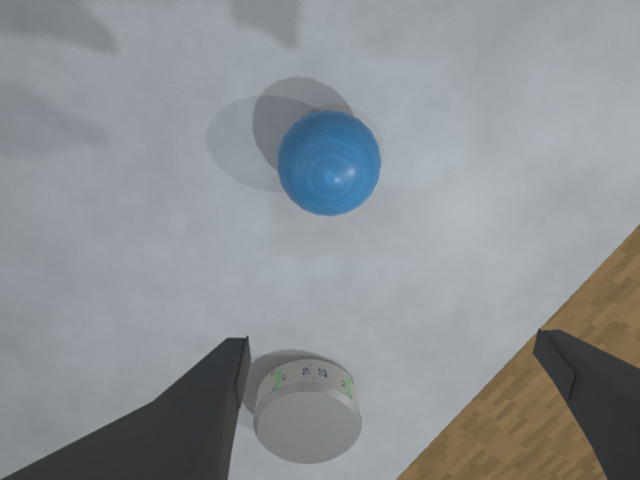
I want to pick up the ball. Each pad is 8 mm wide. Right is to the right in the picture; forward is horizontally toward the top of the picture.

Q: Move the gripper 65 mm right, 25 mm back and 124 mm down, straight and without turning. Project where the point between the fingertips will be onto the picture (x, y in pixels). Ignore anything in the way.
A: [466, 240]

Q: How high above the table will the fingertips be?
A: 49 mm

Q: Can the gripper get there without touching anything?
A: Yes

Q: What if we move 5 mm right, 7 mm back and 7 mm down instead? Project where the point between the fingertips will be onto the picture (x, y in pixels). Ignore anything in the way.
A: [403, 347]

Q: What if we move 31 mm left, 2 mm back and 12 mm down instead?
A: [283, 324]

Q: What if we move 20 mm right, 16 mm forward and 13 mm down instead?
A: [458, 269]

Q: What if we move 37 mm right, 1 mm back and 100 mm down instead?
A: [434, 217]
